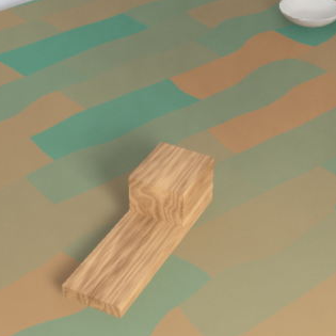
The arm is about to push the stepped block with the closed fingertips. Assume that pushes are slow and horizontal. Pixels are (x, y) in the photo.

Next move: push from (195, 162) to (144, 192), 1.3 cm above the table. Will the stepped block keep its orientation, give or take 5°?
No.
